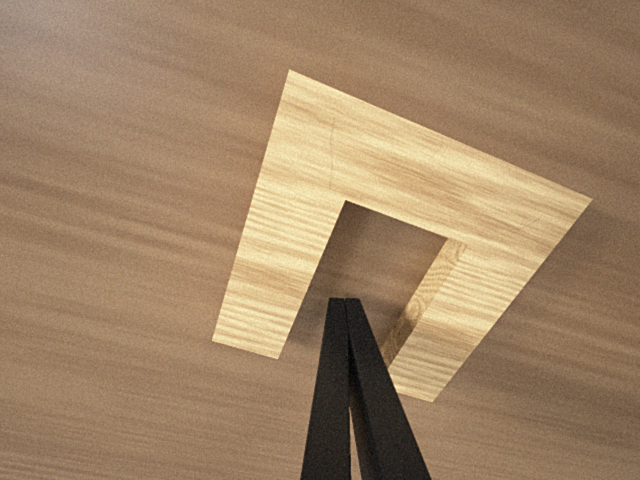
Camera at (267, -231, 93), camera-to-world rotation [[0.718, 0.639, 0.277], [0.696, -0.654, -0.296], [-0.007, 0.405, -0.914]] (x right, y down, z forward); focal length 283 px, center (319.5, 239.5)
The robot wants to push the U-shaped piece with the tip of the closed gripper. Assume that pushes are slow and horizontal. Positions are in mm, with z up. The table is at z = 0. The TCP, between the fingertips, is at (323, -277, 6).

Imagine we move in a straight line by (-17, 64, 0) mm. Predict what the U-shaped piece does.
It slides along with almost no turn.

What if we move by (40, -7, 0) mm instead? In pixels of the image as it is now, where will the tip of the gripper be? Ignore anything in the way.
(396, 382)
